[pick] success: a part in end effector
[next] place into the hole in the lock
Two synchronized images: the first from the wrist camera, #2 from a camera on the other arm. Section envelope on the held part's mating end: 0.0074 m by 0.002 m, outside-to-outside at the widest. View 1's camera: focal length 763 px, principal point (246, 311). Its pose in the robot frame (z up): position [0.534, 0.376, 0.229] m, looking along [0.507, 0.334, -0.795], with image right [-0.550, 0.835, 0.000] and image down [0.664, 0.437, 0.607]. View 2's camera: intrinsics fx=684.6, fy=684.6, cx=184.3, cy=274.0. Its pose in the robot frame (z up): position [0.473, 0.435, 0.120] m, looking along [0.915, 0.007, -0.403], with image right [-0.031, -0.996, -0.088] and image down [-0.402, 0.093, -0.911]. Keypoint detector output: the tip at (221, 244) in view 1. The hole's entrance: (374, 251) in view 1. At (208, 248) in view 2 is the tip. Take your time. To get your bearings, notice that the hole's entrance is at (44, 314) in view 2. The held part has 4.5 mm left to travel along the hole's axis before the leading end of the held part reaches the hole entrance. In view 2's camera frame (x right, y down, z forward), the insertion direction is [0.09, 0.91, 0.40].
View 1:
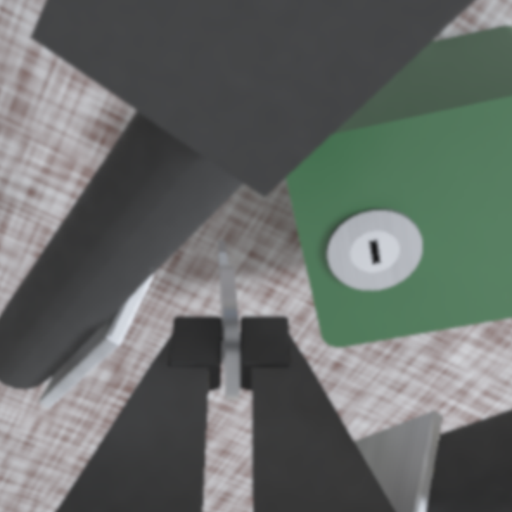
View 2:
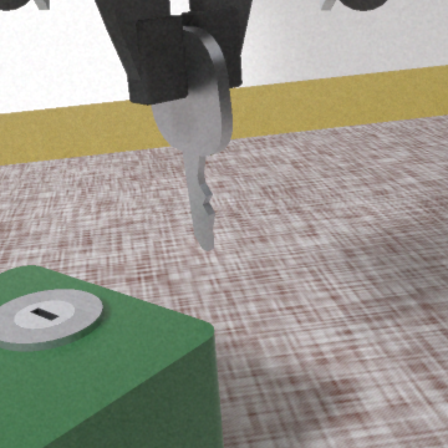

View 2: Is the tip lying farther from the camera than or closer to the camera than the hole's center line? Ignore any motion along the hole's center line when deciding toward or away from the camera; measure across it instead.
farther

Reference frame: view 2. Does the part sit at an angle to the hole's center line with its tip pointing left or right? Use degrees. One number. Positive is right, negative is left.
3.3

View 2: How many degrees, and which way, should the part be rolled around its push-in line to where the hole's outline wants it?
13.0° counterclockwise.

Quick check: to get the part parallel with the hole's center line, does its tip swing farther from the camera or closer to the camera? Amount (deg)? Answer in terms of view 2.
closer, 2.7°

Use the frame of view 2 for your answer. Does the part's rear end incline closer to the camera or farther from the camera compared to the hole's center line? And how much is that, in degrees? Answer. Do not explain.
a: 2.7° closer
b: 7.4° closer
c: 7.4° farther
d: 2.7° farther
a

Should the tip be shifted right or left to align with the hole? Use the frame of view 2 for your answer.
left

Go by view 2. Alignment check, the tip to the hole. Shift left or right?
left
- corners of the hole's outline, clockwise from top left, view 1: (368, 240), (377, 239), (381, 262), (372, 264)
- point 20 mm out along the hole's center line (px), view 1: (385, 295)
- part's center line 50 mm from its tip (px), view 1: (232, 367)
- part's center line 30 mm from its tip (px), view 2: (191, 127)
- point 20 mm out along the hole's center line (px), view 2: (28, 229)
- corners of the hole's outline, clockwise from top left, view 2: (29, 312), (38, 307), (60, 316), (51, 321)
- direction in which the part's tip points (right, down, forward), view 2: [0.14, 0.88, 0.45]
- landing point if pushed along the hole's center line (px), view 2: (209, 265)
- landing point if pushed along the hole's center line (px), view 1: (221, 235)

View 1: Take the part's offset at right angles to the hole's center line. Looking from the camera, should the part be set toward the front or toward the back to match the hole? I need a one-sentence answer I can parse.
It should be set toward the back.
